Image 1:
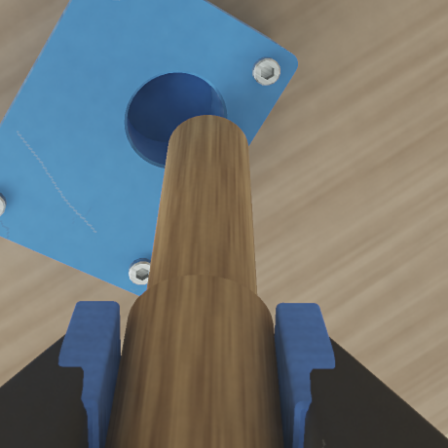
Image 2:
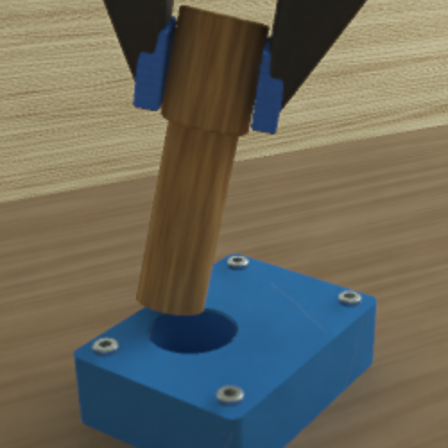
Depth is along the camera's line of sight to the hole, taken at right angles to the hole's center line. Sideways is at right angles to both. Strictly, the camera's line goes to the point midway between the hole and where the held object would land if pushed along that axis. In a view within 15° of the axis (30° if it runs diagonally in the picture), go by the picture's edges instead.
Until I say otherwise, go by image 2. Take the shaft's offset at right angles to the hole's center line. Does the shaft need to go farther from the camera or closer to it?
Closer to the camera, by 5.6 mm.
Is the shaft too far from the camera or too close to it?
Too far from the camera, by 5.6 mm.
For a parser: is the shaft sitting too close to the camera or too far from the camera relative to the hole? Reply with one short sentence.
It is too far from the camera.
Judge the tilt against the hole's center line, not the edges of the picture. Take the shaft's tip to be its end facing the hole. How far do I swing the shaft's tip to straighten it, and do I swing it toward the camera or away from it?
11°, away from the camera
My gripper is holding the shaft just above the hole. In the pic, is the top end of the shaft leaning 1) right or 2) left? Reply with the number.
1
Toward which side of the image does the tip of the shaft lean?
Left
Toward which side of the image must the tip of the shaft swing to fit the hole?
Right
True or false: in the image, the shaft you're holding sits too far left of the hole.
True
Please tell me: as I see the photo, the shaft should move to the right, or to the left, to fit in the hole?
To the right
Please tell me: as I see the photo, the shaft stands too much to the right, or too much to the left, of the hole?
Too much to the left
